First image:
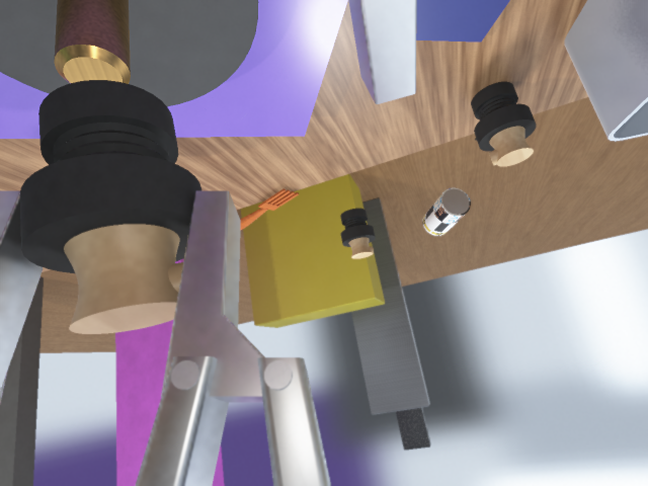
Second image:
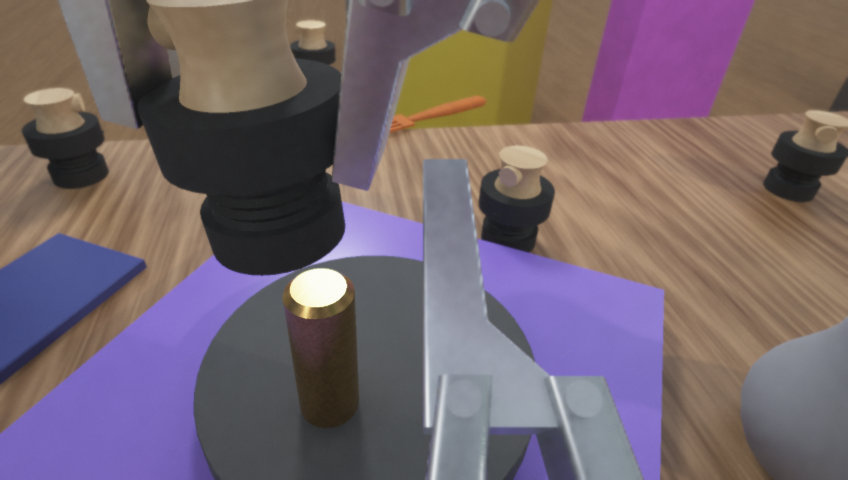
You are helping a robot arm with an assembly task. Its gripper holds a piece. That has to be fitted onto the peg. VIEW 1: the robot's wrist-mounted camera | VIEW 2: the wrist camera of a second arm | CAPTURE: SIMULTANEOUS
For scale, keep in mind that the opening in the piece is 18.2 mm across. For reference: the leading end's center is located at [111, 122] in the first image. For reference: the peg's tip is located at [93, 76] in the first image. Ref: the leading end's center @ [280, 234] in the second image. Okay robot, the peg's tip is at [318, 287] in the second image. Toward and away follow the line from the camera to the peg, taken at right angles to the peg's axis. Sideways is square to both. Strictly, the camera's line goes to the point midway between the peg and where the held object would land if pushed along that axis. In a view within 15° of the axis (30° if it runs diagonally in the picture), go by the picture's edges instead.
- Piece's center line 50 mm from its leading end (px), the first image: [133, 318]
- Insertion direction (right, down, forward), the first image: [-0.17, -0.94, 0.31]
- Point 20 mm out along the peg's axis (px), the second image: [312, 222]
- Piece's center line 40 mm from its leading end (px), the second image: [235, 53]
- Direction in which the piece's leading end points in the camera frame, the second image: [0.04, 0.82, 0.58]
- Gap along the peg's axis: 18 mm
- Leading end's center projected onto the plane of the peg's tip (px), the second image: [289, 293]
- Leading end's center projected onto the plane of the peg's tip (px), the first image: [110, 63]

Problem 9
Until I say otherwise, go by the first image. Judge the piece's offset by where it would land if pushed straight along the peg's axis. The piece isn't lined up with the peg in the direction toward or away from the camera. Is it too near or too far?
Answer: Too near

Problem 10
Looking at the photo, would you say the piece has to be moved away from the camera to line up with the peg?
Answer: Yes

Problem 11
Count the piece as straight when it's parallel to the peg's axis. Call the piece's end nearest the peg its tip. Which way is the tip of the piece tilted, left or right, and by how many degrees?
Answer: Left, 5 degrees

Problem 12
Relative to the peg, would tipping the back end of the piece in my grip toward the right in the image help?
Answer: No

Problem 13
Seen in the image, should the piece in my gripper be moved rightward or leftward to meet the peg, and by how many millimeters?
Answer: Leftward, 4 mm

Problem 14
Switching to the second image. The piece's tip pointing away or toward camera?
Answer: toward

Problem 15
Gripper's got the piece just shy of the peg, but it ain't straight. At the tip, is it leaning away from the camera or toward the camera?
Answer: Toward
